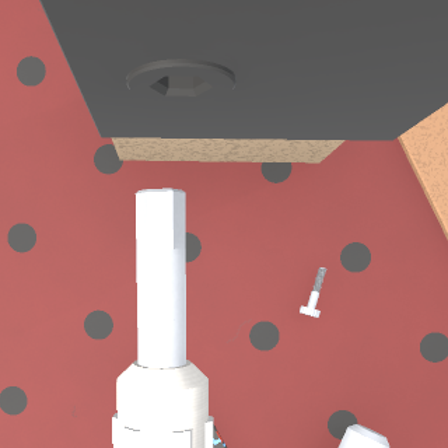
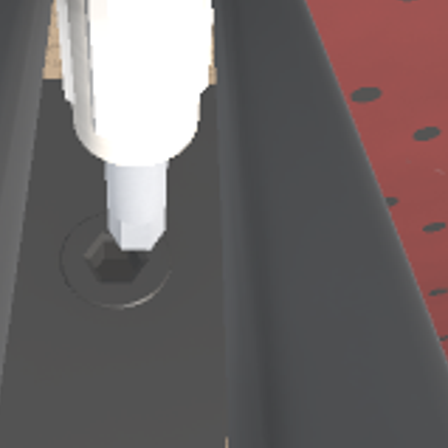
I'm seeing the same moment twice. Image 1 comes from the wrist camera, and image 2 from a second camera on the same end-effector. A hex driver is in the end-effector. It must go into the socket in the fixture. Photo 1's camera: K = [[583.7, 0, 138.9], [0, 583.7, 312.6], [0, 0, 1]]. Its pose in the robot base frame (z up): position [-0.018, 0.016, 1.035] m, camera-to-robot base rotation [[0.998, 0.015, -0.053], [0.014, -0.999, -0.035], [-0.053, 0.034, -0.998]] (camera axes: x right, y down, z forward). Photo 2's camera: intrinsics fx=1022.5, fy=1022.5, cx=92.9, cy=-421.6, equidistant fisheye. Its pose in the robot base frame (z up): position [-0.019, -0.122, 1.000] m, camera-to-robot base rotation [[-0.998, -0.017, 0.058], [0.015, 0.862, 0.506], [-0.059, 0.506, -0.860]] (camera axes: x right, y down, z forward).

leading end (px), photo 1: (160, 190)
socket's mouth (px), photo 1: (180, 86)
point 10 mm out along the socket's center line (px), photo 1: (179, 144)
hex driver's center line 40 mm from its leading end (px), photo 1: (162, 415)
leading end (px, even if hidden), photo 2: (136, 231)
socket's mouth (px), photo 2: (115, 258)
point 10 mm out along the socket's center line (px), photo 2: (116, 237)
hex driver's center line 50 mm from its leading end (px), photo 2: (135, 39)
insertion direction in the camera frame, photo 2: [0.00, 0.86, 0.51]
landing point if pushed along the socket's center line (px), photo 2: (133, 270)
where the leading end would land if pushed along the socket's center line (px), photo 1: (163, 81)
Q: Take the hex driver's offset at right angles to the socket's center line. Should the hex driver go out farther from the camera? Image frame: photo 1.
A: Yes
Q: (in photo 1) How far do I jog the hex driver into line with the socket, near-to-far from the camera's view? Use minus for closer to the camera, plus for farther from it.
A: +2.3 mm
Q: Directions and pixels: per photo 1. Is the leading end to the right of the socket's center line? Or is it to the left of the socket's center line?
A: left
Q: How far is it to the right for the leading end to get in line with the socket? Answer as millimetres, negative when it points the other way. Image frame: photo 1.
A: 3.1
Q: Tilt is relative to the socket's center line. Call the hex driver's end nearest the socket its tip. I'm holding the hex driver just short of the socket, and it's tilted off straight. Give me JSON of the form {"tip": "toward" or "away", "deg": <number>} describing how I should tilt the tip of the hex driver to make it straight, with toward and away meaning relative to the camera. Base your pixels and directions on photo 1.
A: {"tip": "away", "deg": 5.3}
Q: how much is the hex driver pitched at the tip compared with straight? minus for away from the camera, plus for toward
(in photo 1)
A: +5.3°
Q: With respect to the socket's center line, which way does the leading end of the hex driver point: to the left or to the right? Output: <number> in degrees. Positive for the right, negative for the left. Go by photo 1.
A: -2.1
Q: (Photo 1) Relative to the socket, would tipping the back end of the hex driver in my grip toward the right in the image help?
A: No
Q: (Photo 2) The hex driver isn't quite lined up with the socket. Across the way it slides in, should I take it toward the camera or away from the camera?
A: away
